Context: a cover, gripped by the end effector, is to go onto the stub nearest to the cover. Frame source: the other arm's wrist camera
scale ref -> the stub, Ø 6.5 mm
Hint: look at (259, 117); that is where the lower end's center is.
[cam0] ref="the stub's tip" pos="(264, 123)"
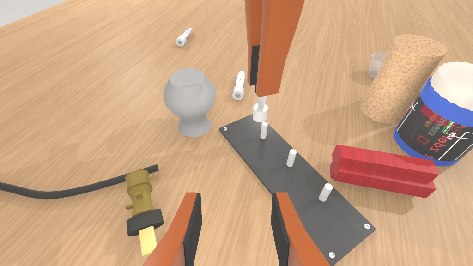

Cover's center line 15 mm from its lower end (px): (260, 106)
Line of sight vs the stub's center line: 47 deg
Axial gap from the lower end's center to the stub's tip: 9.9 mm
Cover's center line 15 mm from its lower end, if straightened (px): (260, 106)
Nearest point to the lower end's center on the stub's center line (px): (265, 116)
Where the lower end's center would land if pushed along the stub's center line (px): (258, 124)

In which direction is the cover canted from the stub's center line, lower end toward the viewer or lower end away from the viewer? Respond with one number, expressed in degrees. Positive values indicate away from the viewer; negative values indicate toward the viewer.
-2

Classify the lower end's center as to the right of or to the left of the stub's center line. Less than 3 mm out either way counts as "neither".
Left

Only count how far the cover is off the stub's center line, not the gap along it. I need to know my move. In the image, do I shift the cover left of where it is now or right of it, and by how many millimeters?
Right of it, 6.0 mm
